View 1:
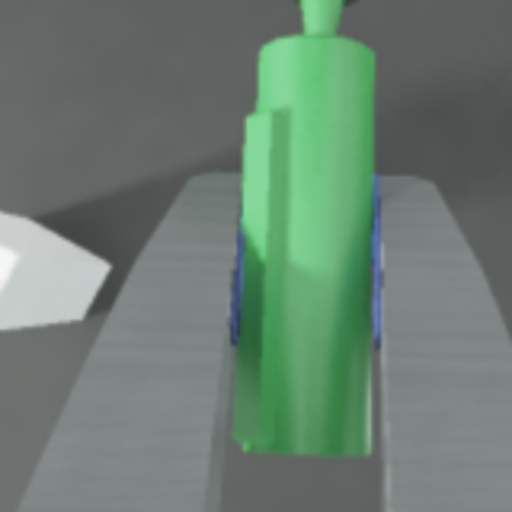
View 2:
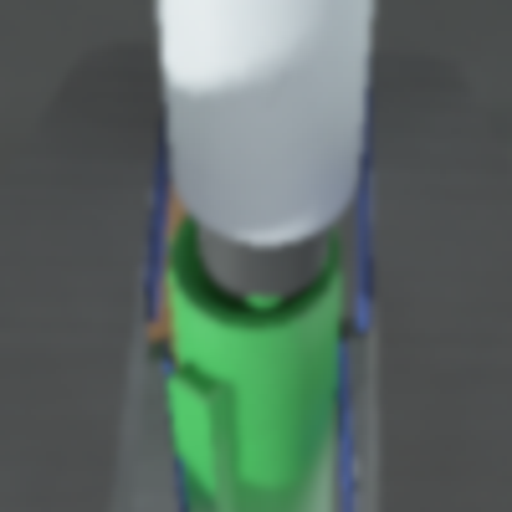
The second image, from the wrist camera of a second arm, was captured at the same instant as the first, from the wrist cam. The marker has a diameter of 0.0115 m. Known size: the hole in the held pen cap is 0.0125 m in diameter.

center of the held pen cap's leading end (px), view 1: (317, 54)
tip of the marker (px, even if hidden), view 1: (320, 40)
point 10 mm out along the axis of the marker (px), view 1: (316, 113)
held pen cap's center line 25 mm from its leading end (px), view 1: (312, 239)
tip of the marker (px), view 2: (264, 289)
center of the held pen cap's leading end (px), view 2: (254, 253)
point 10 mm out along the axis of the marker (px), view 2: (264, 351)
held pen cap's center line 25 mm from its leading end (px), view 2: (259, 391)
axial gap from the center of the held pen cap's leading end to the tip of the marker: 0.4 mm
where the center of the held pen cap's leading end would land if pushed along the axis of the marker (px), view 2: (254, 250)
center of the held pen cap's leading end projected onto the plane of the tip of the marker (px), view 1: (317, 51)
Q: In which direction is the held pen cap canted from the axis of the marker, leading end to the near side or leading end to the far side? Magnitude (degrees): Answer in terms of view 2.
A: 1° to the near side
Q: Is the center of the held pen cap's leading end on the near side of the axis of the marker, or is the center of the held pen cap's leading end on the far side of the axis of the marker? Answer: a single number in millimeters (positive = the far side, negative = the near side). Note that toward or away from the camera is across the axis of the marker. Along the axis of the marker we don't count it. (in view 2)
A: 4.0
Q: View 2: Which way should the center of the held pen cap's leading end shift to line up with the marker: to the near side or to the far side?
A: near side
